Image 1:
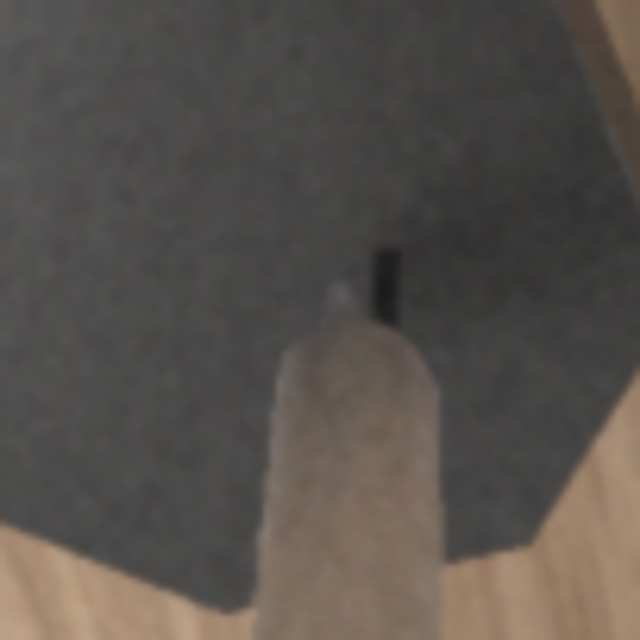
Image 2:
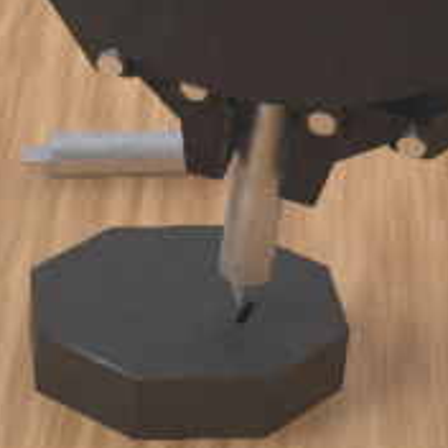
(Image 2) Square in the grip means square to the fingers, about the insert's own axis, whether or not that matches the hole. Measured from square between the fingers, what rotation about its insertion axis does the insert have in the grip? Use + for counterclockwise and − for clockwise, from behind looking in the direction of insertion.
27.2°
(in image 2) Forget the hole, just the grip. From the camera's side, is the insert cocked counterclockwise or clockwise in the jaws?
counterclockwise
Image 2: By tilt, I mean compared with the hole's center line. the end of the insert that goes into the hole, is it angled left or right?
left
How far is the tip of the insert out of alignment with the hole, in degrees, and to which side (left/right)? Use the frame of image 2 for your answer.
4.0 degrees, left
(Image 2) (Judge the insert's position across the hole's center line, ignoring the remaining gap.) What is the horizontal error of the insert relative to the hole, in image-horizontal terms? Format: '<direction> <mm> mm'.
left 1.4 mm
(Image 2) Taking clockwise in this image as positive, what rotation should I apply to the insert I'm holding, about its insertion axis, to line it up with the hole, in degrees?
+27.1°
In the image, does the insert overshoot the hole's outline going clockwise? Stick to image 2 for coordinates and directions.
No.
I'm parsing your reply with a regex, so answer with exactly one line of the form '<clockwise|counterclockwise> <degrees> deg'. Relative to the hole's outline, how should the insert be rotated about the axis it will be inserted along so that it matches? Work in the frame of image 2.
clockwise 27.1 deg
